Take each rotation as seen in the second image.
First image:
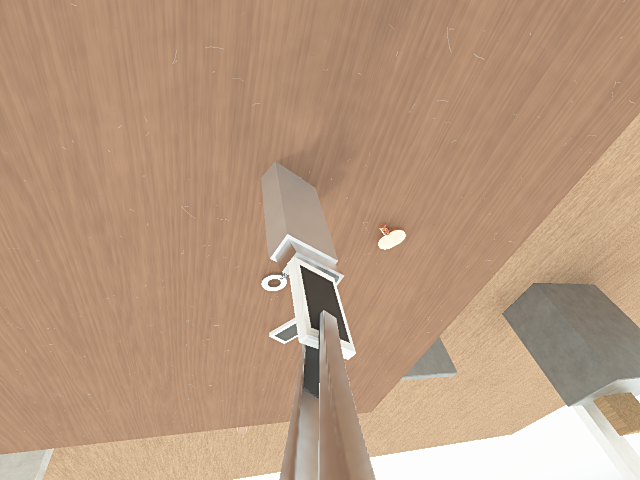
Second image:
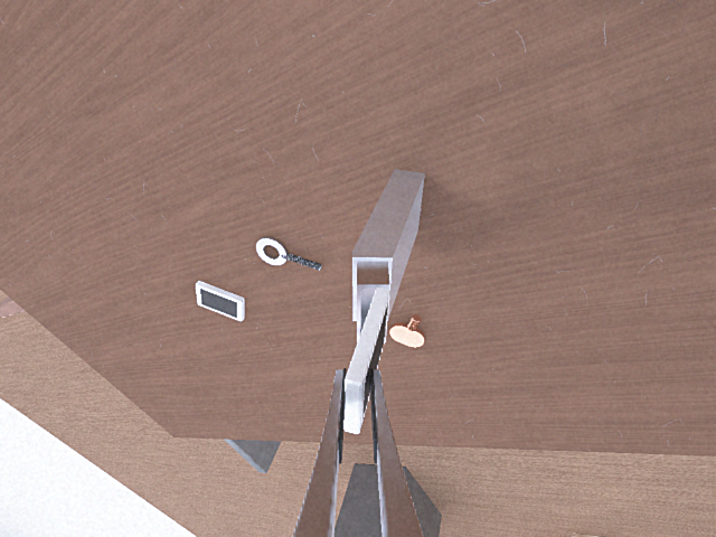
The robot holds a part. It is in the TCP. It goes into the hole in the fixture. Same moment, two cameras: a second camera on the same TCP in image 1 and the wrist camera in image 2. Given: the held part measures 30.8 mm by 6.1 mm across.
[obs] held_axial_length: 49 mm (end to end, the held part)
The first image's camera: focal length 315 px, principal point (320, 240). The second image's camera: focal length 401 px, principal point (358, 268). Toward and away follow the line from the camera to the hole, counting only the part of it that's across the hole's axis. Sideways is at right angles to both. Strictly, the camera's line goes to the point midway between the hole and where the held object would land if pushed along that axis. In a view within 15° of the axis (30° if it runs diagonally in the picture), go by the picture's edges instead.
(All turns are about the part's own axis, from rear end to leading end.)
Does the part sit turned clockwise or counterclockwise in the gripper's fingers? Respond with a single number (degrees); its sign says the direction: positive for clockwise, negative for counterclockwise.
2
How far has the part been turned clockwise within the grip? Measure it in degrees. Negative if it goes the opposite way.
2
